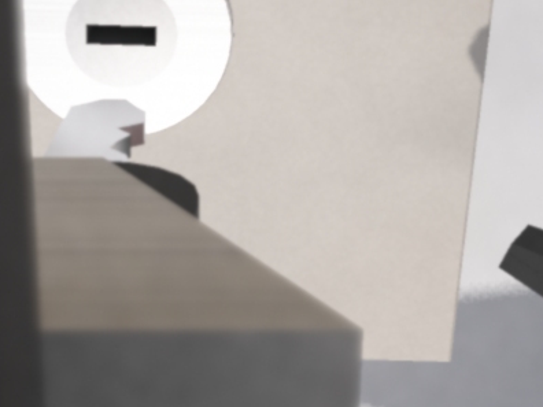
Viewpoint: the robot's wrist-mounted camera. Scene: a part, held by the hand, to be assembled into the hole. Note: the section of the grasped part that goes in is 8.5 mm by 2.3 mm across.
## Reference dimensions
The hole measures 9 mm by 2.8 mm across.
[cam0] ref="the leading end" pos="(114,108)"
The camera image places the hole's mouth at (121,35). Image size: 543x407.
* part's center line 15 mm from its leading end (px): (98,151)
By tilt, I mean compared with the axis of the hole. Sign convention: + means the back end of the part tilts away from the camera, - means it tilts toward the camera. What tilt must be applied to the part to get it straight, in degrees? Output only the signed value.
+7
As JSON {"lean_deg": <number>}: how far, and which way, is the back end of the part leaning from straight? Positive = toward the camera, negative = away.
{"lean_deg": 7}
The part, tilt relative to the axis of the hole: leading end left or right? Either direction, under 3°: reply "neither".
neither
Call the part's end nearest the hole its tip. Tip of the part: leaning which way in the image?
Right
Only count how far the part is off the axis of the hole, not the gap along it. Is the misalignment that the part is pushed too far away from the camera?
Yes
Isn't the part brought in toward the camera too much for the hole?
No
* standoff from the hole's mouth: 22.1 mm
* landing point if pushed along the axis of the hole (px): (129,41)
